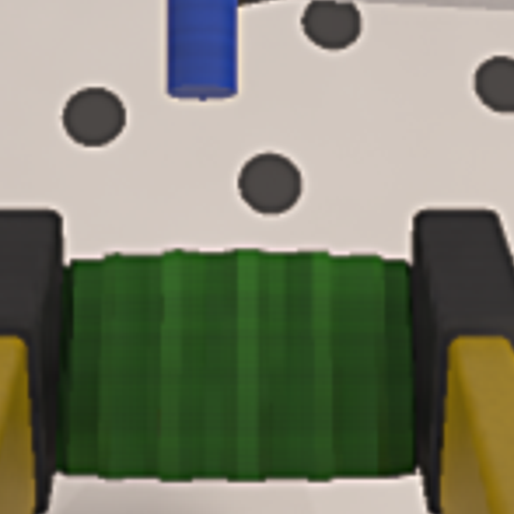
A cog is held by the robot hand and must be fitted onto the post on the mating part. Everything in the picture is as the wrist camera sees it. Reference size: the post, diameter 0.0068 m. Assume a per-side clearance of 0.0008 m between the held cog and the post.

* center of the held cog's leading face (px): [237, 265]
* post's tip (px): [201, 93]
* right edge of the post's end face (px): [237, 93]
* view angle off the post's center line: 78°
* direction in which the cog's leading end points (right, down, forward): [0.00, -0.96, 0.29]
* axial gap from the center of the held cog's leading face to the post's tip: 16.5 mm
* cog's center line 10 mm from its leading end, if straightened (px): [237, 388]
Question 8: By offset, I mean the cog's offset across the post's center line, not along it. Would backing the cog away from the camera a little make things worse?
No
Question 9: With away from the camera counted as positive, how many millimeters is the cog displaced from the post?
-7.4 mm
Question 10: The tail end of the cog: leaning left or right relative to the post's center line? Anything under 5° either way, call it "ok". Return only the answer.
ok
